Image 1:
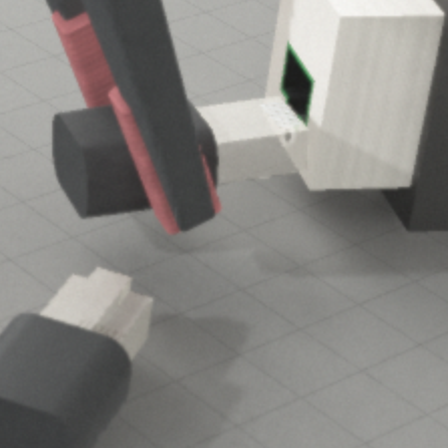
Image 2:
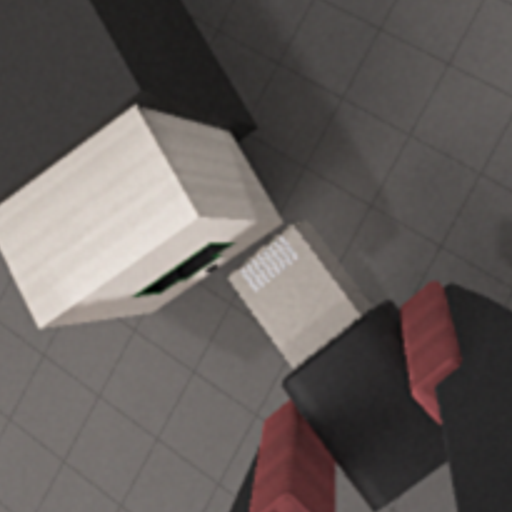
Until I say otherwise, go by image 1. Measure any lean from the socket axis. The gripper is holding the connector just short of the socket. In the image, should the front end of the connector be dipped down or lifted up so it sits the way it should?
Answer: down
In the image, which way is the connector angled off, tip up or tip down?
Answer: Tip up
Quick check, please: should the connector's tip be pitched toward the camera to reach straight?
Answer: Yes
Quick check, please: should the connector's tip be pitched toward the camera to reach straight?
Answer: Yes
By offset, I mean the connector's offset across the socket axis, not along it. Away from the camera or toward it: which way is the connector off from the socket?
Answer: toward
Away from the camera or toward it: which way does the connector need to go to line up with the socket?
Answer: away
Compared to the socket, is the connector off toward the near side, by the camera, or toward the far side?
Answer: Toward the near side, 8.7 mm.
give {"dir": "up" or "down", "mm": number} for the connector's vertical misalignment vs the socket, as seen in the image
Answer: {"dir": "down", "mm": 7.0}
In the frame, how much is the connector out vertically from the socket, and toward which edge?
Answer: 7.0 mm, toward the bottom edge
